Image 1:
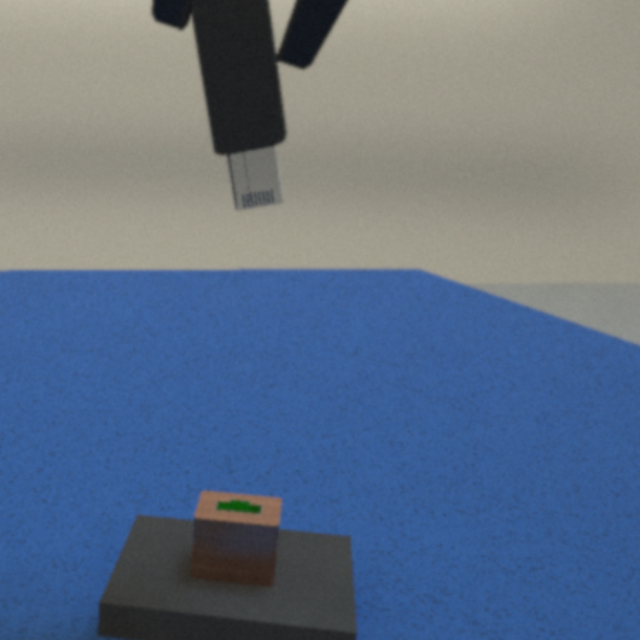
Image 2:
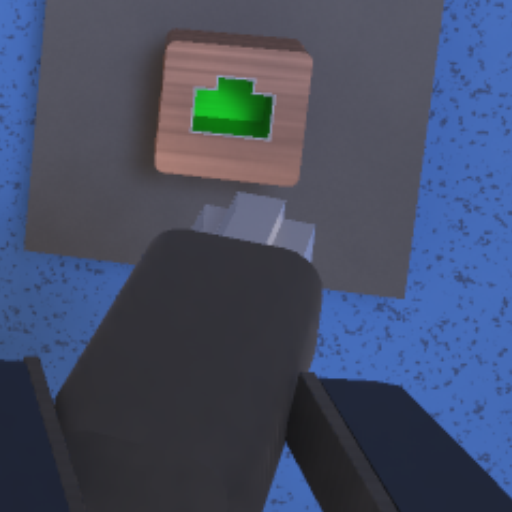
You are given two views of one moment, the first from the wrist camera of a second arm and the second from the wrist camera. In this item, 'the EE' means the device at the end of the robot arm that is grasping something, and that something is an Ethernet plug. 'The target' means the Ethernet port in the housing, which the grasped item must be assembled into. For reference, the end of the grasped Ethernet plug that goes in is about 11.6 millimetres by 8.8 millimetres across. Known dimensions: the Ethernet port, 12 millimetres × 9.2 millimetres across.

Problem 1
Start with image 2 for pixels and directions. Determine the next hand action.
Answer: Swing the Ethernet plug's back end 13° right and 10° up in the image, pivoting on its tip. Shift the Ethernet plug 1 mm right. Then slide it straight in.
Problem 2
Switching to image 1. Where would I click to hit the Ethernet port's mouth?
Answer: [239, 507]
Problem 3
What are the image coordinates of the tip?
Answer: [259, 203]
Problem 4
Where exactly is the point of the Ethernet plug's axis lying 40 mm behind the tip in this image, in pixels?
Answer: [234, 37]
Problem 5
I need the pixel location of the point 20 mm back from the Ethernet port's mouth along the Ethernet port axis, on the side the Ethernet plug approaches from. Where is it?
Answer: [244, 438]
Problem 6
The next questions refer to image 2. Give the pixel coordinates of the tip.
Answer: [256, 240]
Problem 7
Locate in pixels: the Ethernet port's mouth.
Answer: [232, 113]
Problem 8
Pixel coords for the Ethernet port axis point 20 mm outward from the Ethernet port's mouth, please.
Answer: [238, 136]
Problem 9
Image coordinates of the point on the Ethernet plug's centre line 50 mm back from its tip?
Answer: [142, 489]
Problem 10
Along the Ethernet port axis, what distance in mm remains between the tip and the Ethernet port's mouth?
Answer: 82 mm
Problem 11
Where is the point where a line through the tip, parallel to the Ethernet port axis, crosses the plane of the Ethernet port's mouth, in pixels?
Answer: [226, 113]
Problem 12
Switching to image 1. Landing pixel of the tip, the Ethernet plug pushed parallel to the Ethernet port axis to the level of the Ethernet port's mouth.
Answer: [235, 507]
